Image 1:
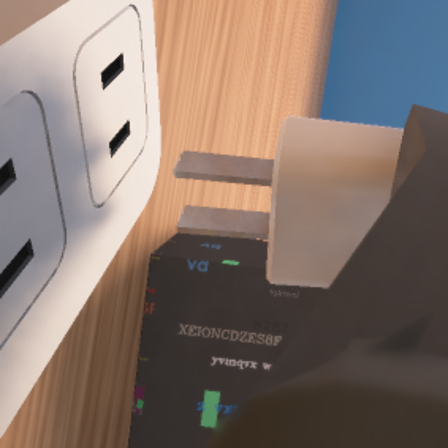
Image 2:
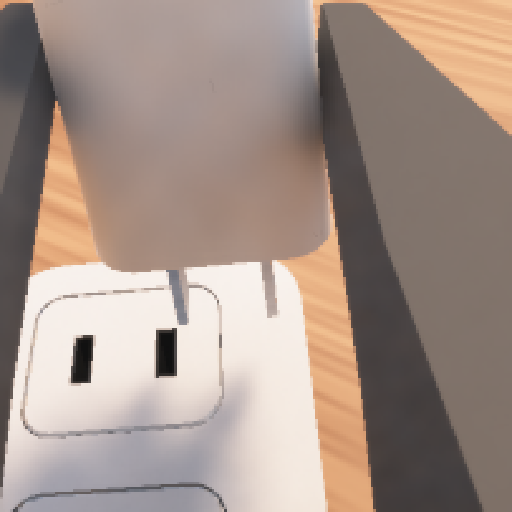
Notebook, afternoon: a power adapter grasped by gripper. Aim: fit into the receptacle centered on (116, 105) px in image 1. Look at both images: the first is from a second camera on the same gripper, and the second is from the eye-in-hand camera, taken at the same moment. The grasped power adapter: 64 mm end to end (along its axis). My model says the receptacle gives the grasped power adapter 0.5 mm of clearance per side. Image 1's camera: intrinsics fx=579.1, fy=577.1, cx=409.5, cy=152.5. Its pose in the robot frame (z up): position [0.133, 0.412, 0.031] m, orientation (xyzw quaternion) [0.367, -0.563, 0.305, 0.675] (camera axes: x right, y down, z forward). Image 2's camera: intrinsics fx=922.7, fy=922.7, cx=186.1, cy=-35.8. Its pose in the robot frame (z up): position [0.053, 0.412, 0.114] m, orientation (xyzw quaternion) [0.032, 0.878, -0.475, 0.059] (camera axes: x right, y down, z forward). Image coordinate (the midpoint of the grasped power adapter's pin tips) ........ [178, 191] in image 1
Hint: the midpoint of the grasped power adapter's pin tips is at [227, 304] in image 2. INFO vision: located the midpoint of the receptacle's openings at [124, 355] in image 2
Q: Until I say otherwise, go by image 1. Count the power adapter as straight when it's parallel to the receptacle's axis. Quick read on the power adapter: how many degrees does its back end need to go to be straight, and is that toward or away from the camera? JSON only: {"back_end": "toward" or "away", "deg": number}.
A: {"back_end": "toward", "deg": 3}
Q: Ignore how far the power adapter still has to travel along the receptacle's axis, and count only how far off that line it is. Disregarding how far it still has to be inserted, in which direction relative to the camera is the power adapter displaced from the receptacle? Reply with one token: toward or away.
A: away
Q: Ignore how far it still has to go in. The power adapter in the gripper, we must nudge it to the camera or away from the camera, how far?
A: To the camera, 10.3 mm.
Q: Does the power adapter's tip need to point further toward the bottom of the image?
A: No
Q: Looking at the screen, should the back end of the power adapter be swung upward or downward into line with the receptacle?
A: downward
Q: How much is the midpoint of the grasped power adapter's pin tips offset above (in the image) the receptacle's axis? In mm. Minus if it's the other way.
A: -13.2
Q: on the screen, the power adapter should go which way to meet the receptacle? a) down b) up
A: b
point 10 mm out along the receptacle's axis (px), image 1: [179, 115]
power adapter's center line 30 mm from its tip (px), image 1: [343, 206]
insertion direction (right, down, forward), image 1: [-0.98, -0.15, -0.10]
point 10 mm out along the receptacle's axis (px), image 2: [112, 314]
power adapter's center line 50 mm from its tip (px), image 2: [178, 10]
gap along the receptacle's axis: 9.2 mm
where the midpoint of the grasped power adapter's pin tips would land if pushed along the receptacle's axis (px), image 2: [234, 343]
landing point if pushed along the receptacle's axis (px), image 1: [126, 184]
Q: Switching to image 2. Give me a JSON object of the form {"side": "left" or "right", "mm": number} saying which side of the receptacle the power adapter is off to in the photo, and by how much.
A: {"side": "right", "mm": 16.4}
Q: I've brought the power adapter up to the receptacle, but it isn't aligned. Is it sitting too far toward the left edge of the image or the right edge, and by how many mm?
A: The right edge, 16.4 mm
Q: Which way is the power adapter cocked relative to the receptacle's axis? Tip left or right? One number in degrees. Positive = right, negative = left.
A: -1
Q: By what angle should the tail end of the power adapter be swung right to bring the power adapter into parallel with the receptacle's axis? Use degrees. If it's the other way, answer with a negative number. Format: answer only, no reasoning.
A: -1
